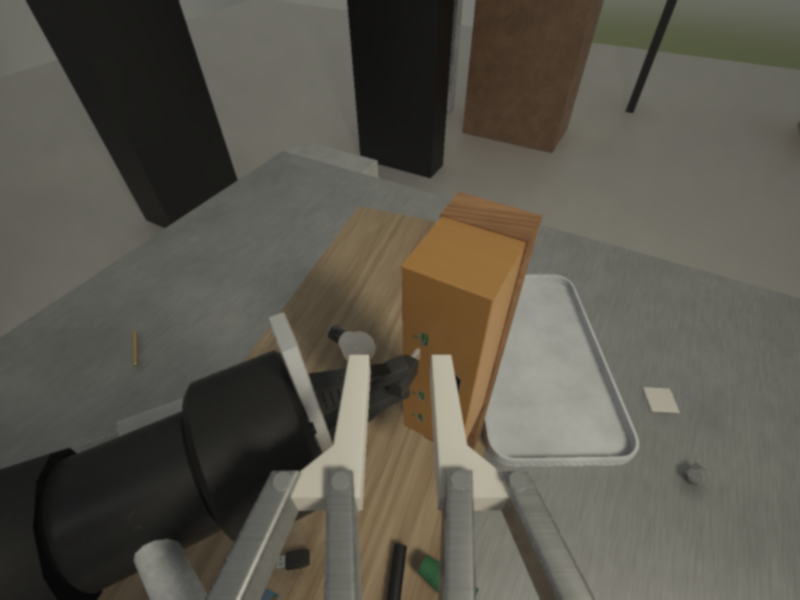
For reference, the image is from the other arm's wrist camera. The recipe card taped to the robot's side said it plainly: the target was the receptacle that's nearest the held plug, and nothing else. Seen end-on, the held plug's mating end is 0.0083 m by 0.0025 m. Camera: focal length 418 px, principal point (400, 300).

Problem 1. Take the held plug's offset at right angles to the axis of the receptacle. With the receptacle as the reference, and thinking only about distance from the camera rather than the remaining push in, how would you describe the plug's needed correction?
Closer to the camera
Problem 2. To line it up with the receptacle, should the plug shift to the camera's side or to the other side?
the camera's side
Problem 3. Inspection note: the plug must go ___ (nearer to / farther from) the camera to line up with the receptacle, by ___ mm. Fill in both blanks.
Nearer to, 4 mm
